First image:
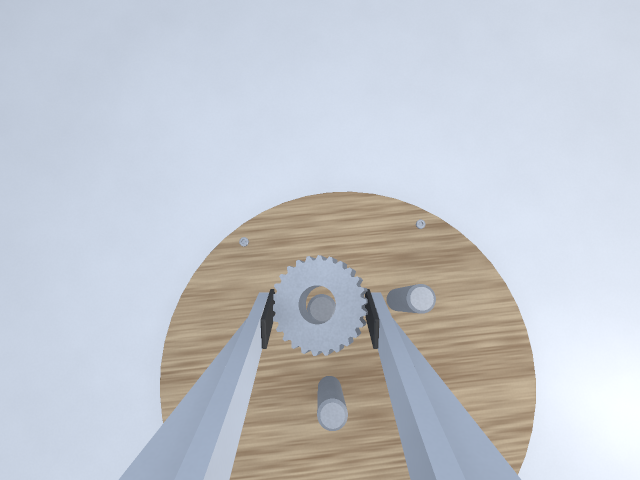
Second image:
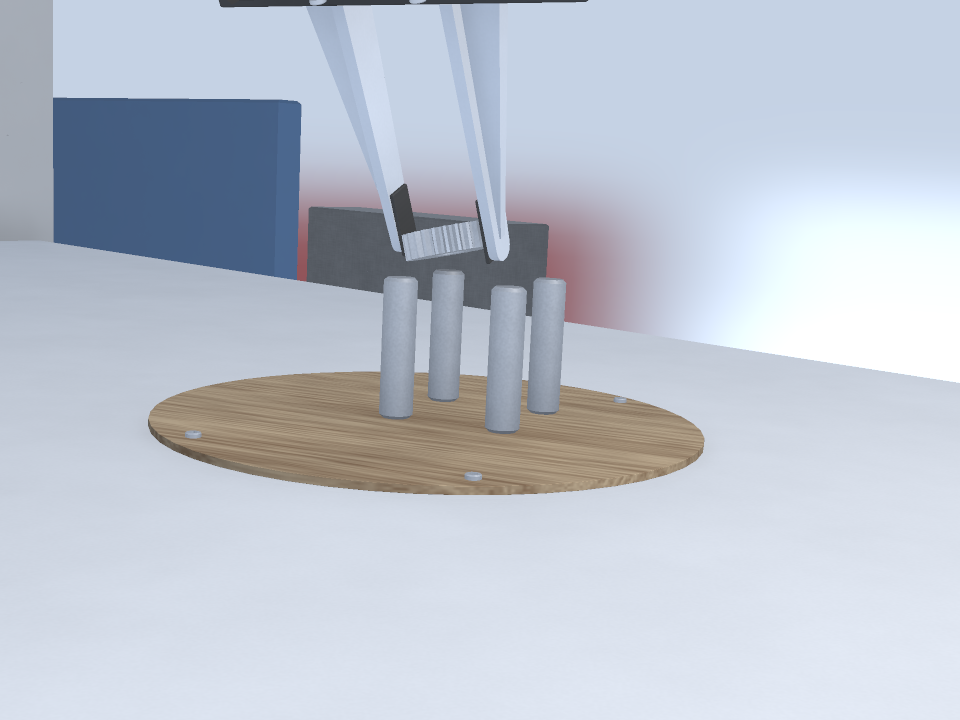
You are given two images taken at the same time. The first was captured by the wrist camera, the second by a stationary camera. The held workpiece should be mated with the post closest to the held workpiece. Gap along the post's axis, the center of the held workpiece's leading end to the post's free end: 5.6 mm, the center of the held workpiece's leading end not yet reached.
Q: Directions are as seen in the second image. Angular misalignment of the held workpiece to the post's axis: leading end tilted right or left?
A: Right
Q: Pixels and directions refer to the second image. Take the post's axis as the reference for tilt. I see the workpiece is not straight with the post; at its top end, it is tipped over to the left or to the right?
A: It is tipped to the left.
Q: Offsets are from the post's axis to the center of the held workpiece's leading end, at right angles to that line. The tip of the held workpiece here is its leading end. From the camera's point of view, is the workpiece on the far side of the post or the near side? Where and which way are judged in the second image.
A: The far side
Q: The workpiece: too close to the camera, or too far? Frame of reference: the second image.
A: Too far
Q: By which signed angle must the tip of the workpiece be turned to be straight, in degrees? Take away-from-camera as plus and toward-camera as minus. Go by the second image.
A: +6.3°
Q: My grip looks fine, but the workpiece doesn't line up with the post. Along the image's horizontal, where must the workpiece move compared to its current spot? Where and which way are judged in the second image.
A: To the left of it.
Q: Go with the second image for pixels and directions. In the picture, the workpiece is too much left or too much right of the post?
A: Too much right
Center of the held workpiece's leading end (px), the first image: (323, 304)
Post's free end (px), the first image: (321, 308)
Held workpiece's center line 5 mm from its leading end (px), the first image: (319, 304)
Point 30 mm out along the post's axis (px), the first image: (322, 310)
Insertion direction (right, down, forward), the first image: [0.00, 0.16, 0.99]
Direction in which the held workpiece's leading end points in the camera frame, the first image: [0.24, 0.15, 0.96]
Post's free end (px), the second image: (448, 270)
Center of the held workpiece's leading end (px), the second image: (453, 253)
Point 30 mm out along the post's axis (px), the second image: (452, 178)
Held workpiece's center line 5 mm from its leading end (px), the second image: (450, 238)
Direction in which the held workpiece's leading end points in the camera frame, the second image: [0.17, 0.98, 0.05]
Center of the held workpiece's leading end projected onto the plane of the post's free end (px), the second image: (452, 270)
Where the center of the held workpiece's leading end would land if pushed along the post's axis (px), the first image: (323, 304)
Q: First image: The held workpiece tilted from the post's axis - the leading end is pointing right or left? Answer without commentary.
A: Right
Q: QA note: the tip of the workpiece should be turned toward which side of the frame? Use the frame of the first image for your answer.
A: Left
